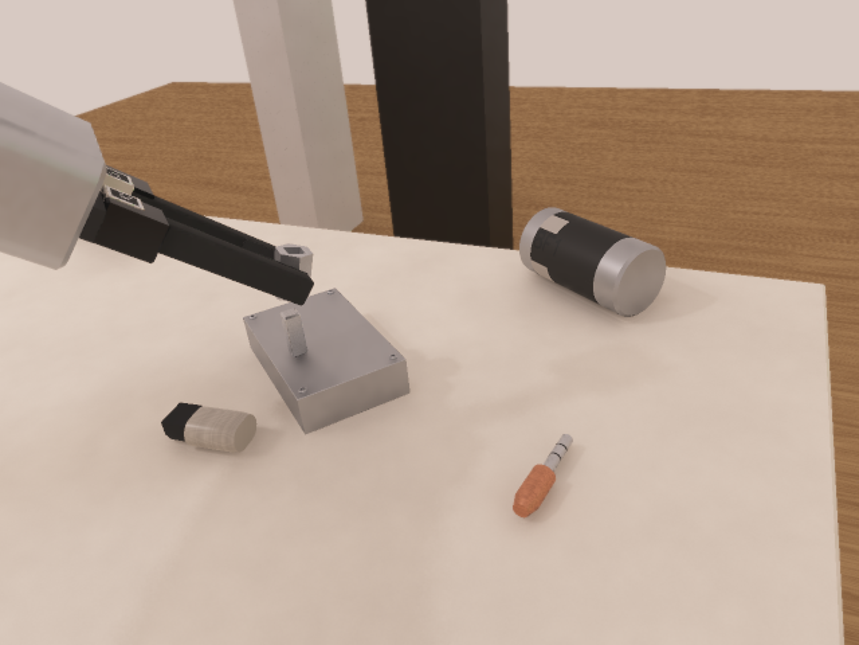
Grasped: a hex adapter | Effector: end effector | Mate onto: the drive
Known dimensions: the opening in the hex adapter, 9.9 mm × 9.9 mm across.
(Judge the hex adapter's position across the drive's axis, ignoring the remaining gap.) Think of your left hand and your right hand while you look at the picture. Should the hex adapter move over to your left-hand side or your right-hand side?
It should move over to the left-hand side.
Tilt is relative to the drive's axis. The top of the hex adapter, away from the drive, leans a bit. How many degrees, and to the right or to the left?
15.5° to the right
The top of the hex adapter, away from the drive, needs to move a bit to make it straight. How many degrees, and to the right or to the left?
15.5° to the left
